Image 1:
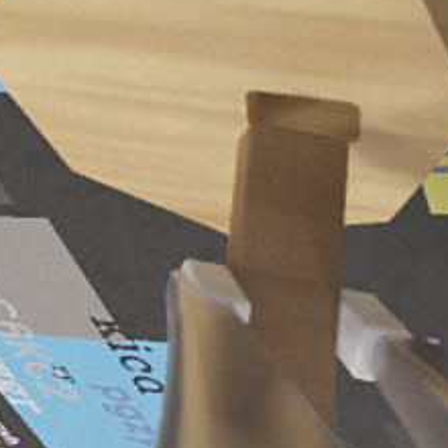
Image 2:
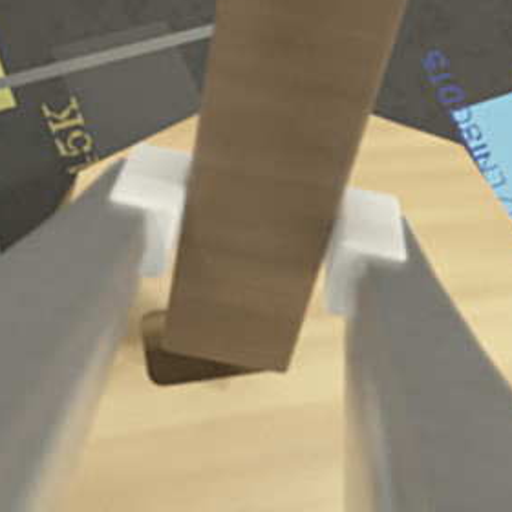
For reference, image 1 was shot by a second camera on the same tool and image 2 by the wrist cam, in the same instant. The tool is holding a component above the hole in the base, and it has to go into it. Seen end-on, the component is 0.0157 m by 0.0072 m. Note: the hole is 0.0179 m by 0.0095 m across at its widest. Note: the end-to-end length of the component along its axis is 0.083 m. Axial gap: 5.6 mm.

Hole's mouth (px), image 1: (302, 116)
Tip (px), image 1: (293, 138)
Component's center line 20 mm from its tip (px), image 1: (283, 260)
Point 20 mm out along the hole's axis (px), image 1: (270, 216)
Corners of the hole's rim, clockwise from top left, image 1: (244, 88), (361, 103), (360, 144), (248, 128)
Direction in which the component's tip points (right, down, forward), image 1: [0.16, -0.92, 0.35]
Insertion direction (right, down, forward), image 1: [0.36, -0.79, 0.50]
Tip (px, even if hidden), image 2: (228, 338)
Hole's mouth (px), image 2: (212, 341)
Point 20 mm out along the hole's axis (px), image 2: (266, 293)
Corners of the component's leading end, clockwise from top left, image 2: (176, 306), (288, 329), (281, 371), (166, 347)
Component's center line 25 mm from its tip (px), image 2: (255, 225)
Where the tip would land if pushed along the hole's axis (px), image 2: (214, 350)
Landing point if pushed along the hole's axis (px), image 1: (302, 111)

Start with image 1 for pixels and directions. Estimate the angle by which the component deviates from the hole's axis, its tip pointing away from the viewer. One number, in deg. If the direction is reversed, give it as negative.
-12.1

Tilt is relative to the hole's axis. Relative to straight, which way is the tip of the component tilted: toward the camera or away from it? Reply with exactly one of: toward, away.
toward

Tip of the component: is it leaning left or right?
Left.

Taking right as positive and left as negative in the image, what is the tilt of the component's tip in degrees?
-11.5°

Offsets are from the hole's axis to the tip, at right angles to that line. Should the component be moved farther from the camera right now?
Yes

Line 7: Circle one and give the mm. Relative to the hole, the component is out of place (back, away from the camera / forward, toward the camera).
Forward, toward the camera, 1 mm

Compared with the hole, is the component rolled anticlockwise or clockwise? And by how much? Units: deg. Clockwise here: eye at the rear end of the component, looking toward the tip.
24.0 deg clockwise

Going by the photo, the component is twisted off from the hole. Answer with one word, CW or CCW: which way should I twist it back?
CCW

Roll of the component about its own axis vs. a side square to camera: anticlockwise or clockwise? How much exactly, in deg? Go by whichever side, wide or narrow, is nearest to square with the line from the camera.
17.7 deg clockwise

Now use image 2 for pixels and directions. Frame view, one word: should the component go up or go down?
up

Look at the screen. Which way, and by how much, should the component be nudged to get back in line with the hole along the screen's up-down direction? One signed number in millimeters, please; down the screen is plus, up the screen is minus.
-1 mm
